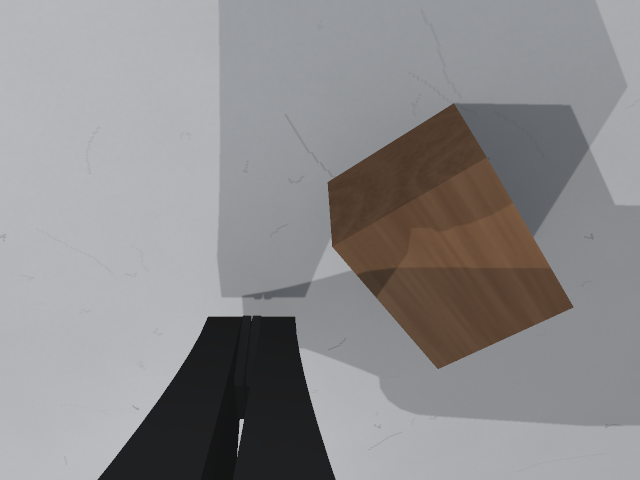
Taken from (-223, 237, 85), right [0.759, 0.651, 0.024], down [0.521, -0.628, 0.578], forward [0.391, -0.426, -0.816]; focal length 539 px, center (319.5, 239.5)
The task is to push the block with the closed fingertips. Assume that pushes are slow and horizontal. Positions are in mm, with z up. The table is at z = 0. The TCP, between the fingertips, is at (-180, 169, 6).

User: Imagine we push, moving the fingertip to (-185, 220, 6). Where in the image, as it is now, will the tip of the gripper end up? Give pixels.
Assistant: (417, 147)

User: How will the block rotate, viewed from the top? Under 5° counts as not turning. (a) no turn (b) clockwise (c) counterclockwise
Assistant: b

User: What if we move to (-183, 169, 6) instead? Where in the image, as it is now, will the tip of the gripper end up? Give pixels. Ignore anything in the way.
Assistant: (242, 326)
